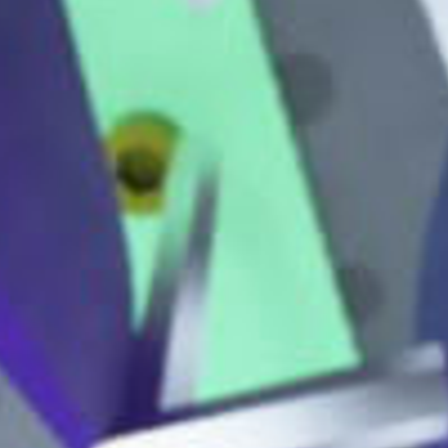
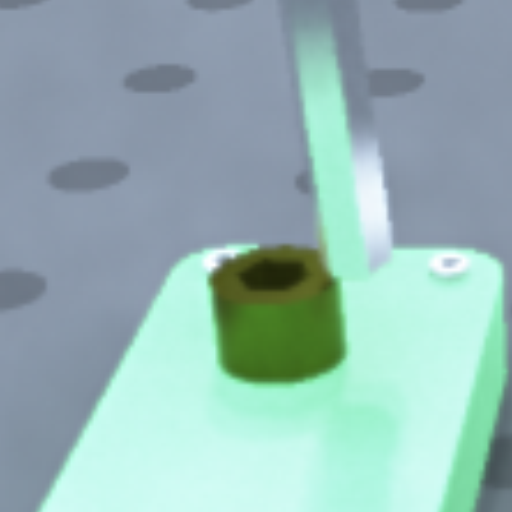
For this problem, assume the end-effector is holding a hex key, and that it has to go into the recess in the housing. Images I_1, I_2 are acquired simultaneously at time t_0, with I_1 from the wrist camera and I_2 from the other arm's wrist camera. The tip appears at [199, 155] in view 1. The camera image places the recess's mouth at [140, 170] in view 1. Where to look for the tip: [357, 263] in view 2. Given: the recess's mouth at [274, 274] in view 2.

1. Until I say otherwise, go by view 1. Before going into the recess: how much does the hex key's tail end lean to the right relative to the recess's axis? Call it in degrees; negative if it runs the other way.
-0.4
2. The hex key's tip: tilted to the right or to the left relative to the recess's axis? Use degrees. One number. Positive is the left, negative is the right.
-0.4
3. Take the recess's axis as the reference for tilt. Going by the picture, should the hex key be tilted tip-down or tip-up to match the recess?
tip-down
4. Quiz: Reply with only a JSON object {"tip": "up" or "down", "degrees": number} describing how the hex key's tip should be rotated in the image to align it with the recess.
{"tip": "down", "degrees": 6.2}
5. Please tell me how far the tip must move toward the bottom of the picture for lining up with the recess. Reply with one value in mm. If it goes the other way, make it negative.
2
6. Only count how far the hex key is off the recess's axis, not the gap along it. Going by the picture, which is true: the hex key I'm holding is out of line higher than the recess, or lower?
higher
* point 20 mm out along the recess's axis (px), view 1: [124, 213]
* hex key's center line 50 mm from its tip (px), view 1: [169, 335]
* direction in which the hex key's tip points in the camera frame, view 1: [0.04, -0.56, 0.83]
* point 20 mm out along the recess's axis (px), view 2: [254, 81]
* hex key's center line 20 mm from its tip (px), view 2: [328, 77]
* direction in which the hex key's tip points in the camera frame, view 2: [0.10, 0.82, 0.57]
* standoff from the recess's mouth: 1 mm
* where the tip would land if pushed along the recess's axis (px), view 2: [358, 276]
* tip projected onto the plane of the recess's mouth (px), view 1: [199, 153]
